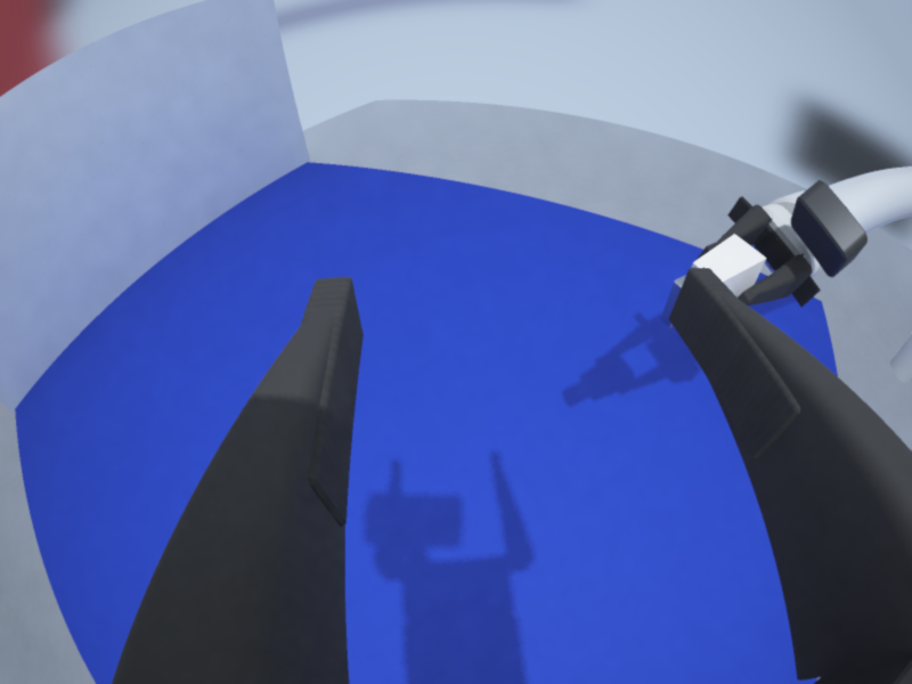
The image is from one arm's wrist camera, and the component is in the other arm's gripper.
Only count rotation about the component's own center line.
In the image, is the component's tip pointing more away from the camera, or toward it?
toward
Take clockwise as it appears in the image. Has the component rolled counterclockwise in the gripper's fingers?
yes
